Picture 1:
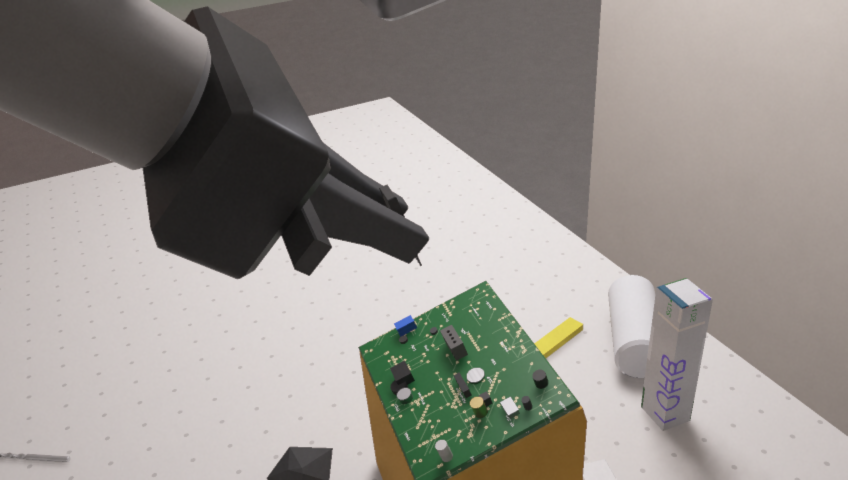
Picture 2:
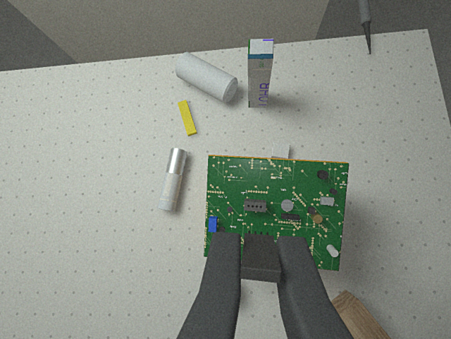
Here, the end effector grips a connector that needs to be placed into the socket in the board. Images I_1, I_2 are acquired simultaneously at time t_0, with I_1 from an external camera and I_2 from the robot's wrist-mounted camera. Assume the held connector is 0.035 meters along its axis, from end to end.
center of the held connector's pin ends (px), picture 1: (417, 260)
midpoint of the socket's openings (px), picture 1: (451, 336)
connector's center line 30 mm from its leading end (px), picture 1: (391, 201)
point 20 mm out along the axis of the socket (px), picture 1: (437, 304)
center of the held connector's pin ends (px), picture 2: (258, 232)
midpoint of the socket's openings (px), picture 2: (254, 206)
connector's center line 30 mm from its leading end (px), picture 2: (260, 267)
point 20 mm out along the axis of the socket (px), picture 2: (255, 215)
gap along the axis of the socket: 46.1 mm
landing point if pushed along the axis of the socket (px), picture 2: (256, 206)
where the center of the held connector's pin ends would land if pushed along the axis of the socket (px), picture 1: (452, 338)
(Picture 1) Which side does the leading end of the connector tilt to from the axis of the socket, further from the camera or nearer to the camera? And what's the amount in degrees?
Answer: 0.0 deg
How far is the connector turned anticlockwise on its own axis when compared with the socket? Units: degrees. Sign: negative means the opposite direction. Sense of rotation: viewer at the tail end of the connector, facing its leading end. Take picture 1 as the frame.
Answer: 0.0
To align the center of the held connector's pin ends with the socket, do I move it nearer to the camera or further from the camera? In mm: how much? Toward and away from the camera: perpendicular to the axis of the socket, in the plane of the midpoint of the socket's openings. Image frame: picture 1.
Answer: further, 1.2 mm
